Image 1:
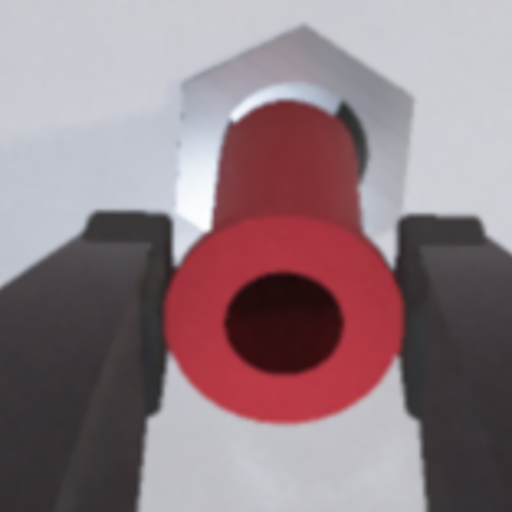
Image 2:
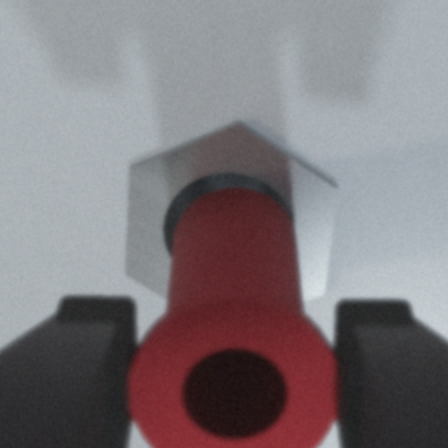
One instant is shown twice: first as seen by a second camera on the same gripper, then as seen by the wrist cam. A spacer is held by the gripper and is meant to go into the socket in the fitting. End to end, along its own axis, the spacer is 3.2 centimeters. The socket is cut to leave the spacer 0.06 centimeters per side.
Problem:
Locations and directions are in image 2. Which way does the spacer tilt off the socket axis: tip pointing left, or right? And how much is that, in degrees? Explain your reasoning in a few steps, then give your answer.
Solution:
Tip at [235, 245]
30 mm back along its center line: [234, 385]
If it were straight, that would be at [216, 406]
The difference has a component of 15.7 px right
At about 11.6 px/mm, that's 15.7 / 11.6 = 1.4 mm
Its tail end leans asin(1.4 / 30) = 3° that way, so its tip points left
Answer: Left, 3 degrees

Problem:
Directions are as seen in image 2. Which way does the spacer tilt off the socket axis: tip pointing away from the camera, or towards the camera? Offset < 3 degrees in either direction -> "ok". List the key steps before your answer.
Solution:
If it were straight, the spacer would be seen about 28° from end-on
It's seen about 24° from end-on
Its tail end leans 28 - 24 = 4° towards the camera, so its tip points away from the camera
Answer: Away

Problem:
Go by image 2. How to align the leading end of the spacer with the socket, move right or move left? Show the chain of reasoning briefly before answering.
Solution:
Tip at [235, 245], socket at [229, 233]
Gap along the axis ≈ 2.7 mm
Pushed straight in, it lands at [236, 233]
Its miss has a component of 7.7 px right
Scale that way ≈ 9.13 px/mm
Offset = 7.7 / 9.13 = 0.8 mm
Answer: Left
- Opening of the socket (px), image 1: [294, 155]
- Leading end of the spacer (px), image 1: [287, 164]
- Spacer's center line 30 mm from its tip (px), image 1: [284, 314]
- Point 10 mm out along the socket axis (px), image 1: [300, 189]
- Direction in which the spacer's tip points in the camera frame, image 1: [-0.01, -0.41, 0.91]
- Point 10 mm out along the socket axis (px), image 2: [223, 278]
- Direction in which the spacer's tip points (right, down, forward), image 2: [-0.02, -0.44, 0.90]
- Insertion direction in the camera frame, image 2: [0.03, -0.50, 0.87]
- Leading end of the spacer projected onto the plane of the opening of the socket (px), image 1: [285, 155]
